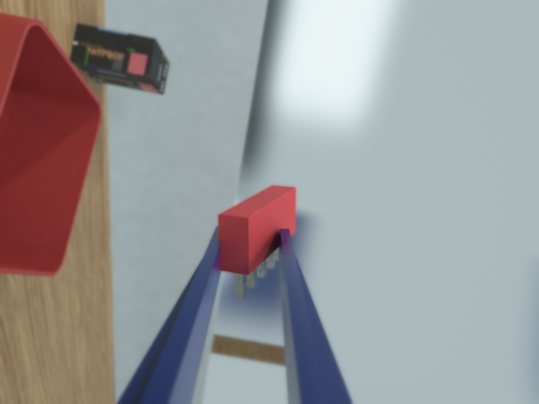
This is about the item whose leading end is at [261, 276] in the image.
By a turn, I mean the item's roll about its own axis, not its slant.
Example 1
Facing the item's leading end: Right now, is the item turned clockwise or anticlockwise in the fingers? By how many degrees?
anticlockwise, 21.5°
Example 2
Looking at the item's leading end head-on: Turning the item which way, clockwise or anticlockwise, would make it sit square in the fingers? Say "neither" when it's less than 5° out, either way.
clockwise
